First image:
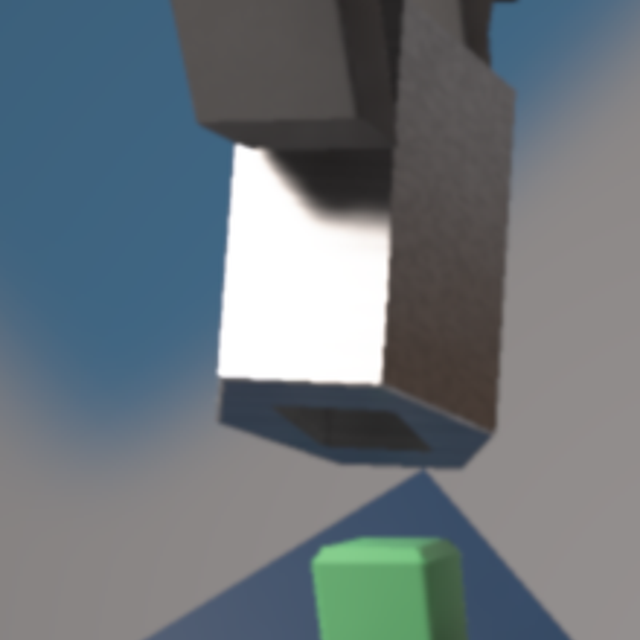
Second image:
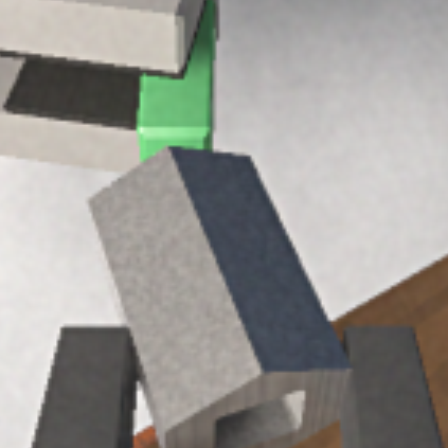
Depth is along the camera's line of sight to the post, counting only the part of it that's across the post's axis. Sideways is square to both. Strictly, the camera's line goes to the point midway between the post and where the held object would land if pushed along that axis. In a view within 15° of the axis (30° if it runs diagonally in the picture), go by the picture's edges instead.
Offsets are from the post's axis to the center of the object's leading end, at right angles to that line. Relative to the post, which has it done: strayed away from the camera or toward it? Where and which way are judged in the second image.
toward
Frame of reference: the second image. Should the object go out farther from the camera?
Yes
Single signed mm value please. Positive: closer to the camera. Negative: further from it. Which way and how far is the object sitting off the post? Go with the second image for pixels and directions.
2.2
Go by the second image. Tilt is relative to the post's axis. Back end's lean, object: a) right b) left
a
